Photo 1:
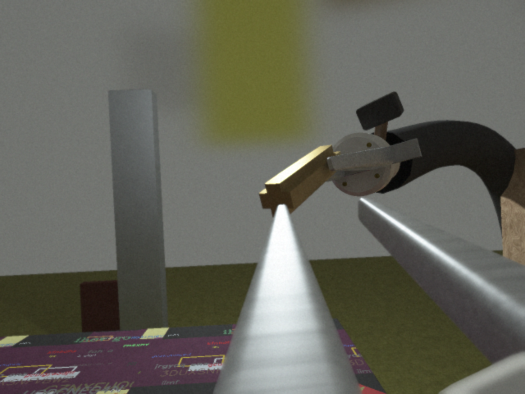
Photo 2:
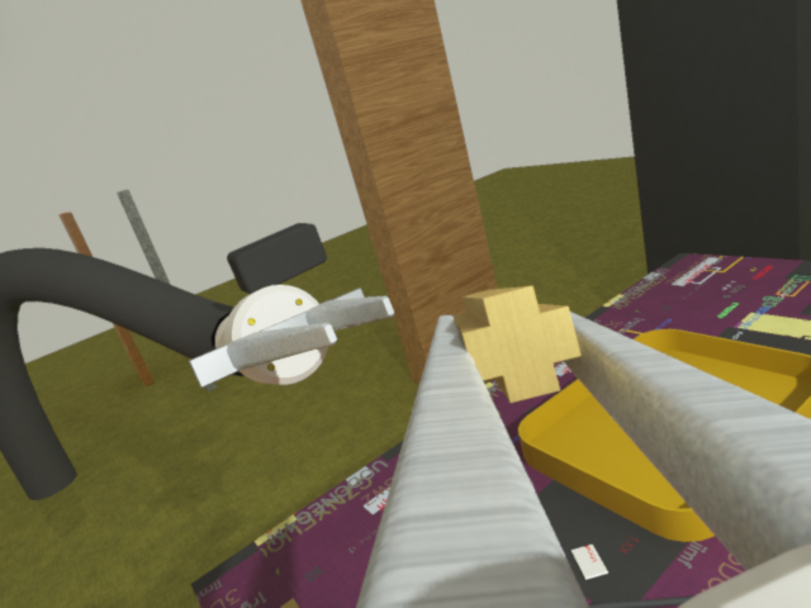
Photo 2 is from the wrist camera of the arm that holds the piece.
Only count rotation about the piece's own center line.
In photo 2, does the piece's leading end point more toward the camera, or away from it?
away
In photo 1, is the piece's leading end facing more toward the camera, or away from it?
toward
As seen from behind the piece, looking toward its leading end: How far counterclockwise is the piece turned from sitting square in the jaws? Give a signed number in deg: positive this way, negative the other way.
10
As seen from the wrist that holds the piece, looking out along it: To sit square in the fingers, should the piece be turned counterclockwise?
no
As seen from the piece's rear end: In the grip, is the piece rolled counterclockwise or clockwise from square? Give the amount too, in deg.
10° counterclockwise
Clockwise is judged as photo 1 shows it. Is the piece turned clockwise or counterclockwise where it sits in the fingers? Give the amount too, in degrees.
10° clockwise
